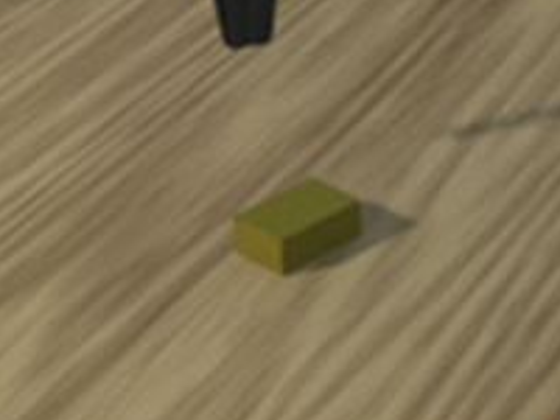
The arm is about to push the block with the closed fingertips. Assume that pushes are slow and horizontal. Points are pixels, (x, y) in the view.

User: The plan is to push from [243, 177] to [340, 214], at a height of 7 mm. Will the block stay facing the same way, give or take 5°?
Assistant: No
